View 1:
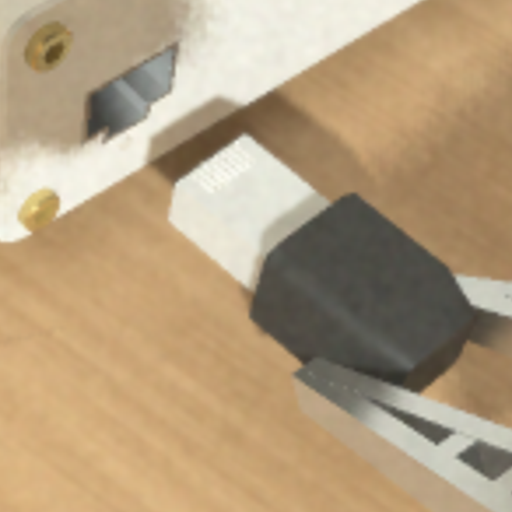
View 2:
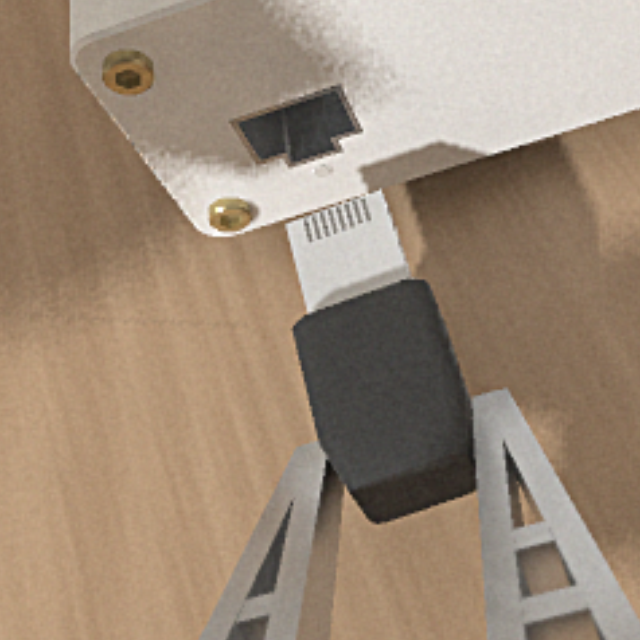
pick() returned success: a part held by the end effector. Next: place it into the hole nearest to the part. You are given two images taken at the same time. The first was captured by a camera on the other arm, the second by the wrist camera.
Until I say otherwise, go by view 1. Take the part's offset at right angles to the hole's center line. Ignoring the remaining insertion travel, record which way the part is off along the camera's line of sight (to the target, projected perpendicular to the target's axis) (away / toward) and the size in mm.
Away, 5 mm

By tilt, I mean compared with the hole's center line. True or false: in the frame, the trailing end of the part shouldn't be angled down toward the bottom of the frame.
False

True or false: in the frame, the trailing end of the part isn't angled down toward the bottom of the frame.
True

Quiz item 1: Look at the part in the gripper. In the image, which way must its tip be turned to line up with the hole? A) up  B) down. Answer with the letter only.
A

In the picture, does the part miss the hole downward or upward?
It misses downward in the picture.

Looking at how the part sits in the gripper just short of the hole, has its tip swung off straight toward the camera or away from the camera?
Its tip has swung 3° toward the camera.

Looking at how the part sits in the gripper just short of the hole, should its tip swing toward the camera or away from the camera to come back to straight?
Its tip should swing 3° away from the camera.
